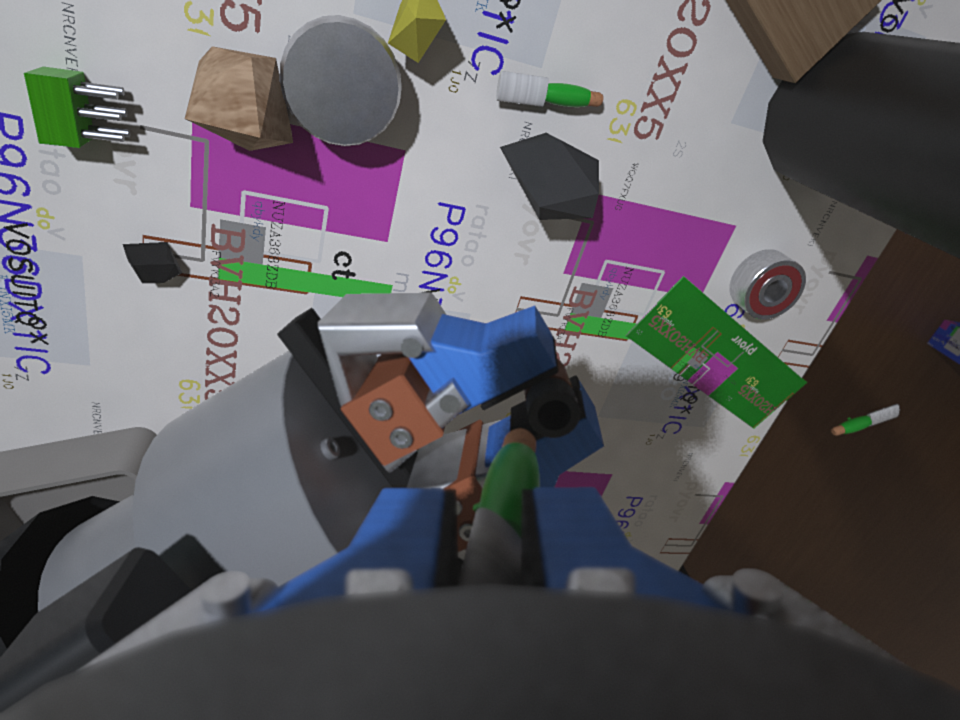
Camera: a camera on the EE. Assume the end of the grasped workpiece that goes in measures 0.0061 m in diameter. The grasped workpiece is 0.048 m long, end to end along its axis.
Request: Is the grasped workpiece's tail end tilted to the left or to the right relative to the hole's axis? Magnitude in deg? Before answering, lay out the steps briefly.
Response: Tip at [520, 438]
30 mm back along its center line: [499, 550]
If it were straight, that would be at [532, 535]
The difference has a component of 35.2 px to the left
At about 6.88 px/mm, that's 35.2 / 6.88 = 5.1 mm
Its tail end leans asin(5.1 / 30) = 10° that way, so its tip points to the right
Final answer: 10 deg left
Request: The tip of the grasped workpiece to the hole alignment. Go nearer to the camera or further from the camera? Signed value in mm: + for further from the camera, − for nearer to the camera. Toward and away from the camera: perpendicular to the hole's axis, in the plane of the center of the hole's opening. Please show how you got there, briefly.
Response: Tip at [520, 438], hole at [554, 415]
Gap along the axis ≈ 11.3 mm
Pushed straight in, it lands at [517, 413]
Its miss has a component of 8.0 px nearer to the camera
Scale that way ≈ 4.34 px/mm
Offset = 8.0 / 4.34 = 1.8 mm
Final answer: 1.8
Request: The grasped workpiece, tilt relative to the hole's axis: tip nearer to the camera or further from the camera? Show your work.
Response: Tip at [520, 438]
30 mm back along its center line: [499, 550]
If it were straight, that would be at [532, 535]
The difference has a component of 11.6 px further from the camera
At about 5.79 px/mm, that's 11.6 / 5.79 = 2.0 mm
Its tail end leans asin(2.0 / 30) = 4° that way, so its tip points nearer to the camera
Final answer: nearer
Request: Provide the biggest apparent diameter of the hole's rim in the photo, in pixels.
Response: 34
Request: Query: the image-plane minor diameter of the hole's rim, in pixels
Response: 30
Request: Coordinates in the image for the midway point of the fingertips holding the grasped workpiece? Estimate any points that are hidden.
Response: [489, 550]
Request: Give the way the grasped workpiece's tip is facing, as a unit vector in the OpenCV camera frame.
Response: [0.16, -0.43, 0.89]
